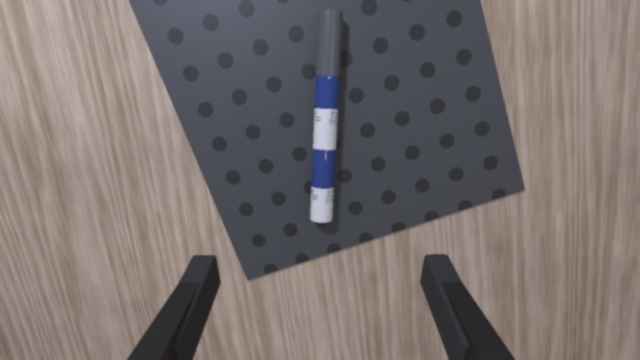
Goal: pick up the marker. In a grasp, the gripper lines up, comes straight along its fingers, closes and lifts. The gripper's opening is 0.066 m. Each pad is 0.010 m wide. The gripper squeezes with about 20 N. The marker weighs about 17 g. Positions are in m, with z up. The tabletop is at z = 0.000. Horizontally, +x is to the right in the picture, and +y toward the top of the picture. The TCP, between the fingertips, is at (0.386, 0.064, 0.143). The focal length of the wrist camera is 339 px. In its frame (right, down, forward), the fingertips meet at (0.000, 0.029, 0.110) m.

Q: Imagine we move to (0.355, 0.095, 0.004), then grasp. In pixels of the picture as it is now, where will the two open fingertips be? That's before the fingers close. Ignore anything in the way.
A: (231, 139) and (323, 139)

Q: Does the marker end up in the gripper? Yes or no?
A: No
